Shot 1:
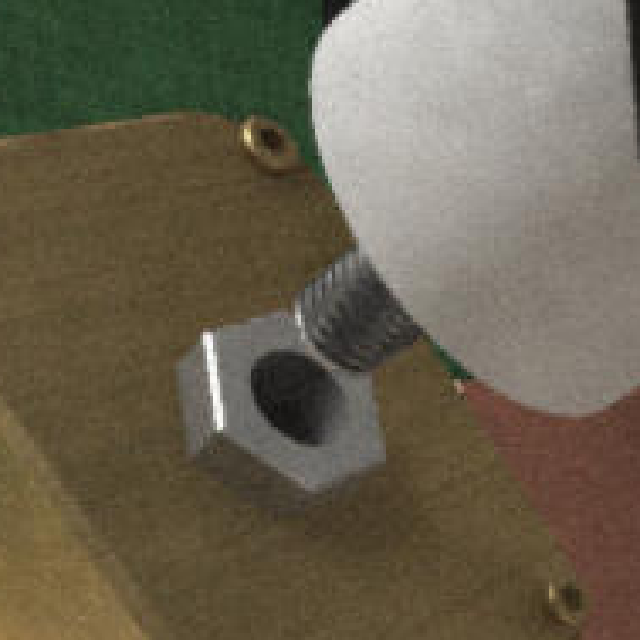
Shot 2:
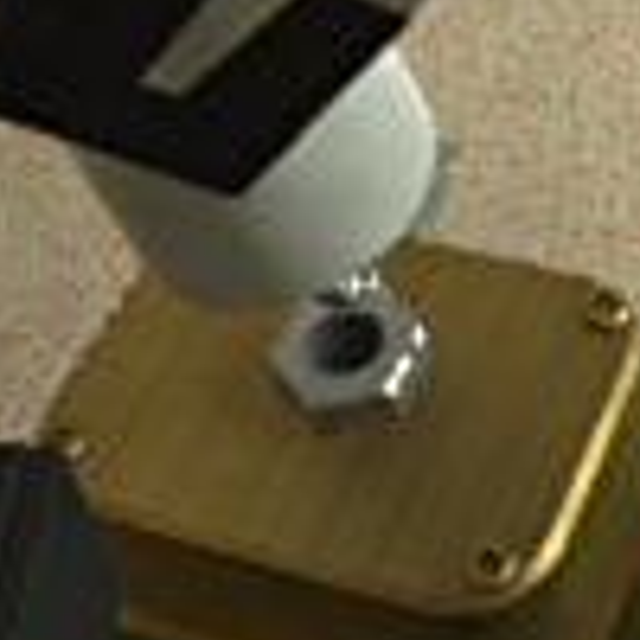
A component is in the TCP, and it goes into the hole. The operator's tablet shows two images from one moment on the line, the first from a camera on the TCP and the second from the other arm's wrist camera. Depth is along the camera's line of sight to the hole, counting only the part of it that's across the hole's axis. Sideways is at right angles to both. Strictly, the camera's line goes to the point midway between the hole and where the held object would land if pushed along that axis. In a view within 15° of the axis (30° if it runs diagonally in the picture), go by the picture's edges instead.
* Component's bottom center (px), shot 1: x=335, y=332
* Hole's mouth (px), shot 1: x=301, y=398
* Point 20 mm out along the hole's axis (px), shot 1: x=427, y=267
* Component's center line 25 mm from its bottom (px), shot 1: x=563, y=163
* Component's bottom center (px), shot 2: x=342, y=276
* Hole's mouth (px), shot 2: x=344, y=341
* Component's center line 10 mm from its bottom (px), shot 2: x=309, y=222
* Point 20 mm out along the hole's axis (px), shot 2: x=305, y=219
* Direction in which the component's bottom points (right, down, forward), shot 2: [0.19, 0.60, 0.78]
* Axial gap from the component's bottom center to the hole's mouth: 10 mm
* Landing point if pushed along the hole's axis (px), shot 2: x=359, y=332
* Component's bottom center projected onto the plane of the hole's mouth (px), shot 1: x=279, y=391

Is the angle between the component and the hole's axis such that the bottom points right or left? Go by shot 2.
Right

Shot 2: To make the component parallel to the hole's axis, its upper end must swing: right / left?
Right

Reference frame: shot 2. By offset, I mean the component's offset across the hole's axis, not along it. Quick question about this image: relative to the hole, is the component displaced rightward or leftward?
It's displaced rightward.

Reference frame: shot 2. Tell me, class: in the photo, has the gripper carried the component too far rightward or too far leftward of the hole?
It has carried it too far rightward.

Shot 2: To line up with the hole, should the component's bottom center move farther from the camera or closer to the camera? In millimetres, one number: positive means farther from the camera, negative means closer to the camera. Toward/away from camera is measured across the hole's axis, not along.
-1

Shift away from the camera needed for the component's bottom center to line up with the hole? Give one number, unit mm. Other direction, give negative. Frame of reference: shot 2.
-1

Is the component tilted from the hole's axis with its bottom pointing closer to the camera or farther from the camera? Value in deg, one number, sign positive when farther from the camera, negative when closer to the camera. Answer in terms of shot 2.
3

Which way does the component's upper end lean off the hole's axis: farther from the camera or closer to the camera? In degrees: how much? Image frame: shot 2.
Closer, 3°

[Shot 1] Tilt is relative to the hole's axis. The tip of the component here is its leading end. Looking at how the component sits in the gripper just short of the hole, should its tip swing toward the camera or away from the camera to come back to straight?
Its tip should swing 5° away from the camera.

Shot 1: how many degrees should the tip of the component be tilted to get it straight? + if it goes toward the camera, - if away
-5°
